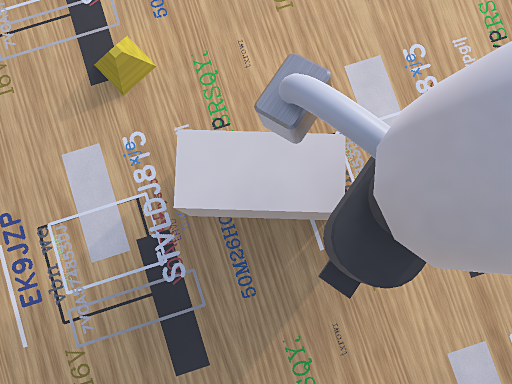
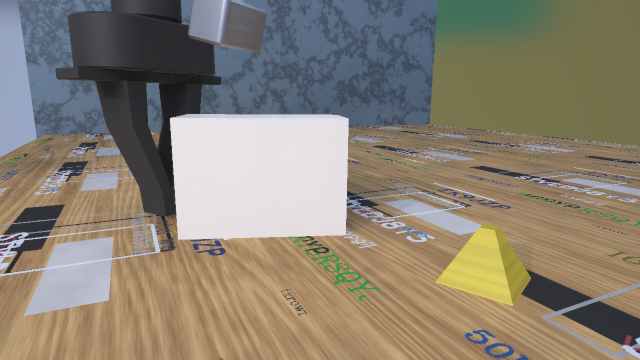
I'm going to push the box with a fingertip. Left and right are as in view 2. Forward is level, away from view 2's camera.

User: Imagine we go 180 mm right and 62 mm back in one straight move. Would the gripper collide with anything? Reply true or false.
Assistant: true
